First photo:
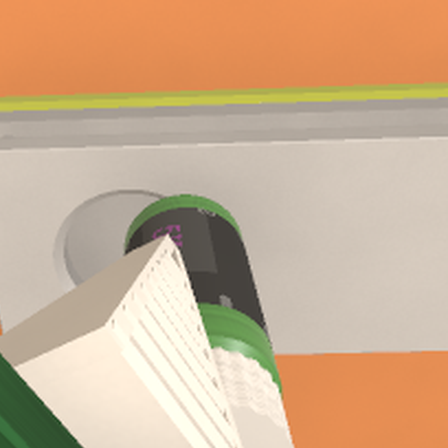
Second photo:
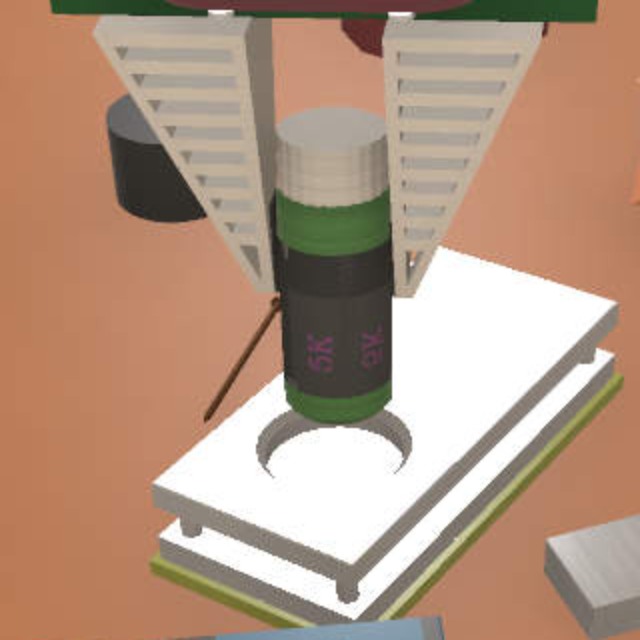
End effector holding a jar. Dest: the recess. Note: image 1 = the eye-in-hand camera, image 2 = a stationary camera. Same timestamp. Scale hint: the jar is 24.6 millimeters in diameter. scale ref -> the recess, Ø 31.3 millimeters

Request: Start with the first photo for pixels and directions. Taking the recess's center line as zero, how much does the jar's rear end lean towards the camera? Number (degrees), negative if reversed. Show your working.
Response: If it were straight, the jar would be seen about 31° from end-on
It's seen about 29° from end-on
Its rear end leans 31 - 29 = 2° closer to the camera, so its leading end points farther from the camera
So: 2
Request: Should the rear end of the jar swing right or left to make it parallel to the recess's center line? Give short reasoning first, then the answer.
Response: Leading end at (183, 244)
10 mm back along its center line: (186, 268)
If it were straight, that would be at (181, 270)
The difference has a component of 4.0 px right
At about 5.04 px/mm, that's 4.0 / 5.04 = 0.8 mm
Its rear end leans asin(0.8 / 10) = 5° that way, so its leading end points left
So: Left
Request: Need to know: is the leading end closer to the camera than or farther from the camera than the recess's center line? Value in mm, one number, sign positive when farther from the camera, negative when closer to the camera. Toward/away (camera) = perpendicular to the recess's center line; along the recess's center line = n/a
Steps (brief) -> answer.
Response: The first photo: leading end at (183, 244), recess at (134, 262)
The second photo: leading end at (338, 401), recess at (334, 445)
Let g be the gap along the axis, d the offset away from the first photo's camera, and s the offset to the right in the first photo
s ≈ 10.0 mm
In the first photo it looks -5.3 mm out along the axis: 0.54 g + 0.84 d - 0.05 s = -5.3
In the second photo it looks 9.8 mm out along the axis: 0.8 g - 0.42 d + 0.42 s = 9.8
Solving: g = 3.0 mm, d = -7.6 mm
So: -7.6
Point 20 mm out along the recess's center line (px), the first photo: (126, 317)
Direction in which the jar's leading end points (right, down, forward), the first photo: [-0.08, -0.52, 0.85]
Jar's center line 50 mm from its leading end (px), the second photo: (333, 193)
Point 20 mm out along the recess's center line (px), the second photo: (330, 370)
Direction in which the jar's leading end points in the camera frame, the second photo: [0.03, 0.78, 0.63]
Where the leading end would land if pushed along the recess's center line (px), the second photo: (339, 412)
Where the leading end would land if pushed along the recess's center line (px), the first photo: (183, 237)
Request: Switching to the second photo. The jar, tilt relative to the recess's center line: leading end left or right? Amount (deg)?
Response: Left, 1°
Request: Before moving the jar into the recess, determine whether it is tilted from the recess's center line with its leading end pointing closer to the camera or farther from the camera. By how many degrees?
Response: Closer, 5°
